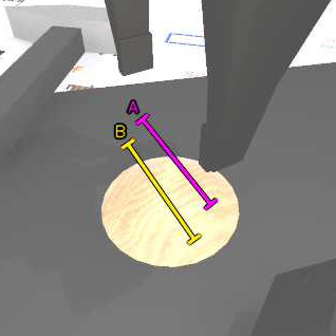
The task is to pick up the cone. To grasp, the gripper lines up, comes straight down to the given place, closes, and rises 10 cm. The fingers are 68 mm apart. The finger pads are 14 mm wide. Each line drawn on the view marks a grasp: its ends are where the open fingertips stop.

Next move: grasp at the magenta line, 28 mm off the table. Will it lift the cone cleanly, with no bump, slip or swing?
No
